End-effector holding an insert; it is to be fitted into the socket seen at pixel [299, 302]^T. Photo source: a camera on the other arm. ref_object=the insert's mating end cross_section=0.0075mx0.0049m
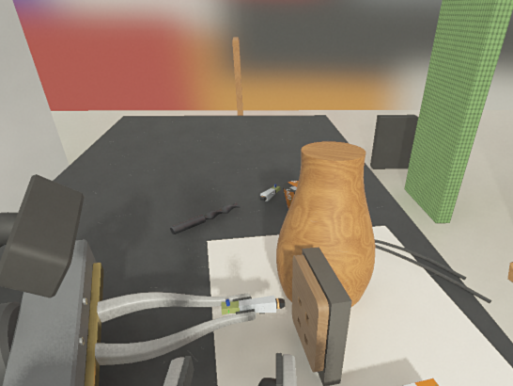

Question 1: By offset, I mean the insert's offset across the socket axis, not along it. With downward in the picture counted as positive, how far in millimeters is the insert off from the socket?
-1 mm
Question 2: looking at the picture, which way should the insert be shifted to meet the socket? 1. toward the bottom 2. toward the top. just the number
1
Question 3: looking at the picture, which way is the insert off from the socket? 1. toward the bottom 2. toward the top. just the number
2
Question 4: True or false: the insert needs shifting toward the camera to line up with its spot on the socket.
True
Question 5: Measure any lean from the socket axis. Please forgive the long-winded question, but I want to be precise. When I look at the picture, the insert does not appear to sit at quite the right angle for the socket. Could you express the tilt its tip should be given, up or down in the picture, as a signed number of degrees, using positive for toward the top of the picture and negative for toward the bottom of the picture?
+3°
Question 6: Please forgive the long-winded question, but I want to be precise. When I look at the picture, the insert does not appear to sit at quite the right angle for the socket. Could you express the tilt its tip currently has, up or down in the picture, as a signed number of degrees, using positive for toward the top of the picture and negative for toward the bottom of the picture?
-3°
